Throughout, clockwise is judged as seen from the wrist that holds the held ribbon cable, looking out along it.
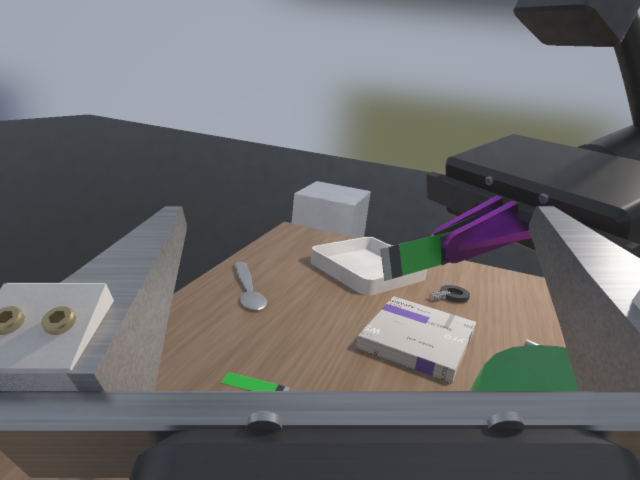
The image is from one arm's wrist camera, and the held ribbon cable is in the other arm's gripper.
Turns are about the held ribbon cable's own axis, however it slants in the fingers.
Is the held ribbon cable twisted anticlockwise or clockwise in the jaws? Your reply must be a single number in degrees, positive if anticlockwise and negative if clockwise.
-16
